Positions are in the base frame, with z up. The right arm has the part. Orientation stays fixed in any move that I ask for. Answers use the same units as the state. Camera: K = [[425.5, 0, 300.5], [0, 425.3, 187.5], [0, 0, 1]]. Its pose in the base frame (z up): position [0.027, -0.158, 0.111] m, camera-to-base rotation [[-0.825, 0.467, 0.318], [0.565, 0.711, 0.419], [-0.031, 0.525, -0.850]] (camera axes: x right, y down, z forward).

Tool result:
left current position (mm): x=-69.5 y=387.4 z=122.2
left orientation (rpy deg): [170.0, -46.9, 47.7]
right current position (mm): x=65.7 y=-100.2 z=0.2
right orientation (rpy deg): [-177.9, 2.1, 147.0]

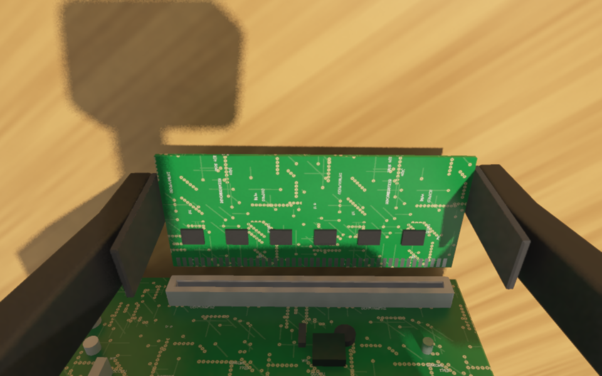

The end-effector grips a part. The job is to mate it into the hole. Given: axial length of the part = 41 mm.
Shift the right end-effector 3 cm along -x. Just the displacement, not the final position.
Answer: x=-30.0 y=0.0 z=0.0
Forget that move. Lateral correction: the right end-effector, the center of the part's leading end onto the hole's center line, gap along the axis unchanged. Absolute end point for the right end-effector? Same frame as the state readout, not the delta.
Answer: x=67.2 y=-101.1 z=-1.4
